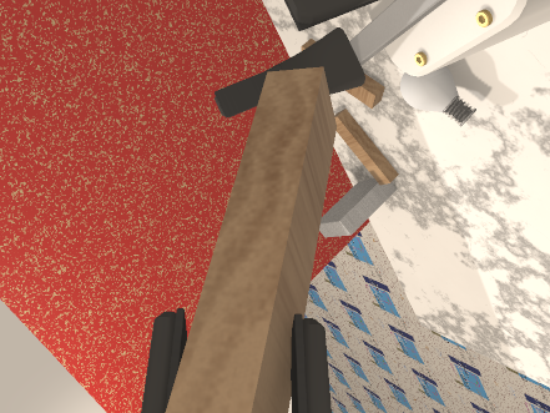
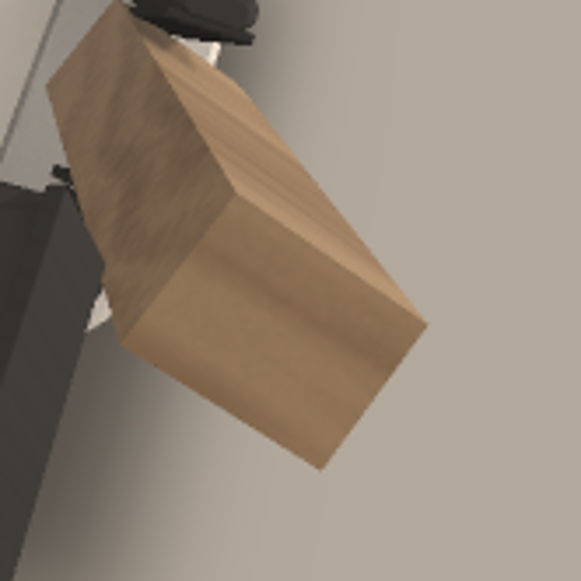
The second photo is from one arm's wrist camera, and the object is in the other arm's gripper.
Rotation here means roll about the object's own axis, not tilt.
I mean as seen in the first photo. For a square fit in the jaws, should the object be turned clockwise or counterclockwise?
Clockwise
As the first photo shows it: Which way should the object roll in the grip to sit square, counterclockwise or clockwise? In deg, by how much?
Clockwise, 17.1 deg
